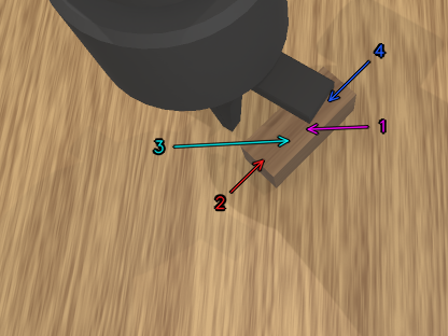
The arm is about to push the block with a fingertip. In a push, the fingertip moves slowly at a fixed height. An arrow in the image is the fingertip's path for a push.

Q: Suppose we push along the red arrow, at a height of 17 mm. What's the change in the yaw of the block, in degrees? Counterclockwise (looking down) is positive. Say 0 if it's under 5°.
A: 0
